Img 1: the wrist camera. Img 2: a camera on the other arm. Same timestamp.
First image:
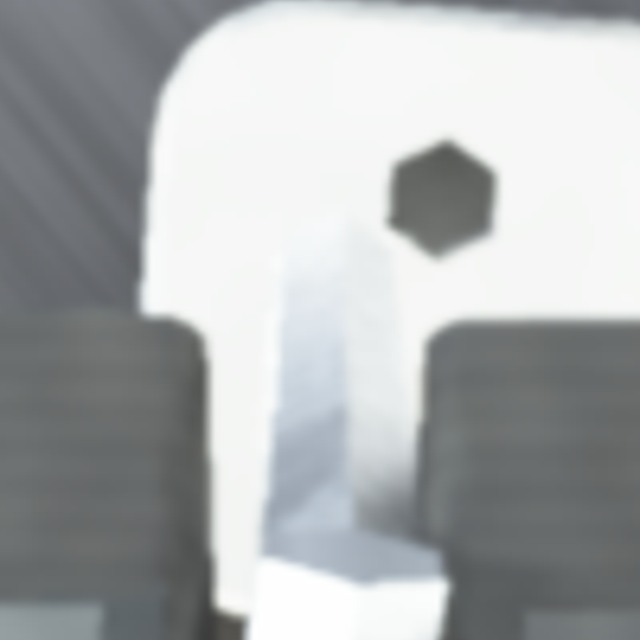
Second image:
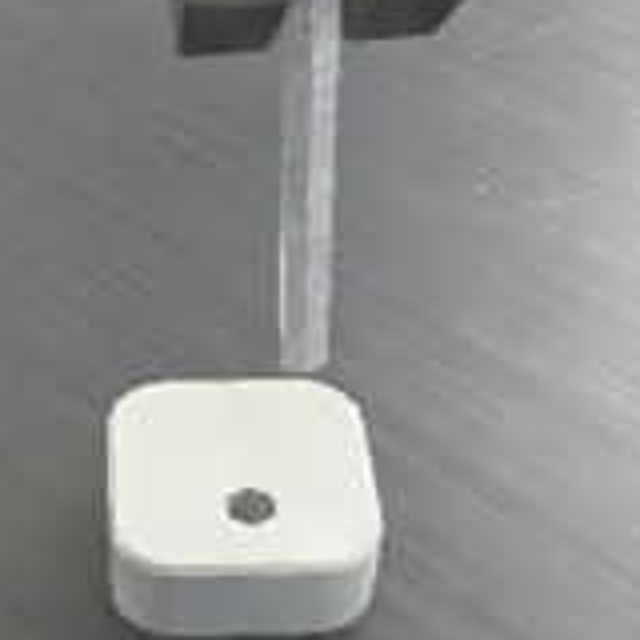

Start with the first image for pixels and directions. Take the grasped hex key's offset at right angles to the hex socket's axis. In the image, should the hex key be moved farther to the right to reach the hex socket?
Yes
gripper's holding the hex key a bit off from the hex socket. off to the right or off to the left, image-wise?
to the left
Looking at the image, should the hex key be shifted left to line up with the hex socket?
No
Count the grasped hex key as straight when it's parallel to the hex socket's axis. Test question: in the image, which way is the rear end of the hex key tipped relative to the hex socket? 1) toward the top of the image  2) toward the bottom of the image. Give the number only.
2
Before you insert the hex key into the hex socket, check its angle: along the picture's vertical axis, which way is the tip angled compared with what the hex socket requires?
Up
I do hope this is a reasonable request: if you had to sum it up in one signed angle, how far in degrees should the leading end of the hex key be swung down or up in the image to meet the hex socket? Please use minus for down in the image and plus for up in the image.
-7°
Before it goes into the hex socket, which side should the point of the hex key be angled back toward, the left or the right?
It should be angled back toward the right.
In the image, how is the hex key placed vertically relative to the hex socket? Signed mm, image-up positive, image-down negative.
-1.7 mm
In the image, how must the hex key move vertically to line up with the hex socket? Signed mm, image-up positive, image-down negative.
+1.7 mm
